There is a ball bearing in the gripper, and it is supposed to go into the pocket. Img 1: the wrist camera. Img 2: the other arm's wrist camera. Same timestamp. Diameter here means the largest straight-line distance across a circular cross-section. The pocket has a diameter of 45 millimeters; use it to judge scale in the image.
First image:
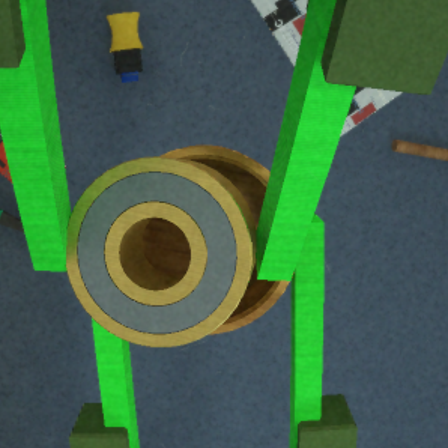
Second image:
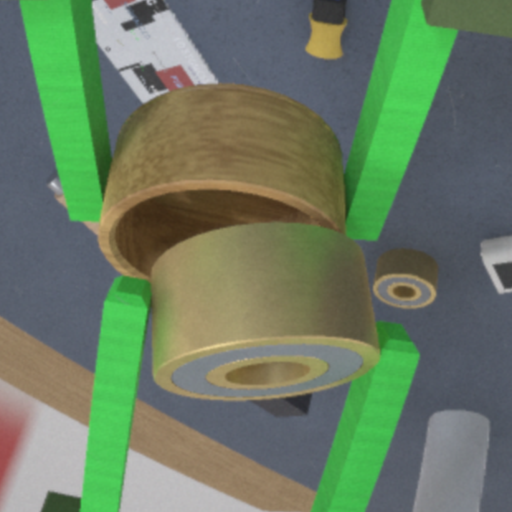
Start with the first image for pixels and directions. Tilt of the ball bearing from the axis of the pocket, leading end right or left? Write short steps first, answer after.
Leading end at [172, 243]
20 mm back along its center line: [156, 253]
If it were straight, that would be at [167, 258]
The difference has a component of 11.6 px left
At about 4.34 px/mm, that's 11.6 / 4.34 = 2.7 mm
Its tail end leans asin(2.7 / 20) = 8° that way, so its leading end points right
Final answer: right
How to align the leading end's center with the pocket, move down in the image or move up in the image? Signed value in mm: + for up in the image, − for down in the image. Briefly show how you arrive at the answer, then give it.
Leading end at [172, 243], pocket at [203, 243]
Gap along the axis ≈ 3.3 mm
Pushed straight in, it lands at [173, 240]
Its miss has a component of 2.0 px up in the image
Scale that way ≈ 3.68 px/mm
Offset = 2.0 / 3.68 = 0.5 mm
Final answer: -0.5
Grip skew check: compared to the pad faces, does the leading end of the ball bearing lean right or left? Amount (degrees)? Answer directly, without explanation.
12° right
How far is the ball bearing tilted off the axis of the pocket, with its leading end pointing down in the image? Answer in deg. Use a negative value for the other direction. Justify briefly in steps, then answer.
Leading end at [172, 243]
20 mm back along its center line: [156, 253]
If it were straight, that would be at [167, 258]
The difference has a component of 4.5 px up in the image
At about 4.27 px/mm, that's 4.5 / 4.27 = 1.1 mm
Its tail end leans asin(1.1 / 20) = 3° that way, so its leading end points down in the image
Final answer: 3
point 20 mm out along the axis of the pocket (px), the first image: [202, 257]
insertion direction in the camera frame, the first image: [0.02, -0.21, 0.98]
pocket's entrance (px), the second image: [221, 254]
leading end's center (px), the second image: [258, 273]
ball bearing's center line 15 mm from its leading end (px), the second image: [264, 342]
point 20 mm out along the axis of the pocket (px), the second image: [214, 344]
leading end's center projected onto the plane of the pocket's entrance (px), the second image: [258, 259]
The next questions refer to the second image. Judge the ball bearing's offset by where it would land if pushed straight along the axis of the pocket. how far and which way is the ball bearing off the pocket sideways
7.9 mm right
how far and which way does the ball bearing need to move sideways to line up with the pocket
7.9 mm left
